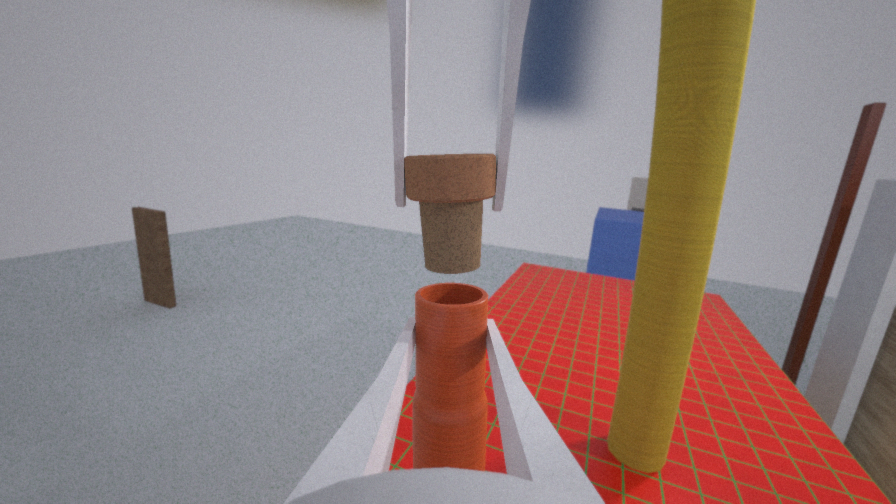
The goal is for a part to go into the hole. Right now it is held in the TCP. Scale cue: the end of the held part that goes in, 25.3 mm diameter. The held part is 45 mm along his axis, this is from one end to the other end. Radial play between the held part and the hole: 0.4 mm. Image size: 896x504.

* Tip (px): [452, 265]
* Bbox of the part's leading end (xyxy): [425, 257, 480, 274]
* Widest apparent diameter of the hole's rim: 62 px
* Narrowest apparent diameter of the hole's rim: 21 px
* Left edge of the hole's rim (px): [420, 292]
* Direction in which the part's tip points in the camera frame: [0.03, 0.96, 0.26]
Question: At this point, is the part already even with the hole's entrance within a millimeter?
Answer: No
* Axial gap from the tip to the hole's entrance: 11.8 mm
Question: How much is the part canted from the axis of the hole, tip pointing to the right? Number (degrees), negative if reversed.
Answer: 2
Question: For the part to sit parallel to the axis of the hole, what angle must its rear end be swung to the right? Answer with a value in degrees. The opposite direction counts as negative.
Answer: 2
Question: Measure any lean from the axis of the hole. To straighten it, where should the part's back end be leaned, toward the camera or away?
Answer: It should be leaned away from the camera.
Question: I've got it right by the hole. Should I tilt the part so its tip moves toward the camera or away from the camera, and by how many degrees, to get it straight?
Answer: Tip toward the camera, 2°
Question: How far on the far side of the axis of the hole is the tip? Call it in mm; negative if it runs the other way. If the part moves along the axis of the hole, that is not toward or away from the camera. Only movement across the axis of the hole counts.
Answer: 1.9
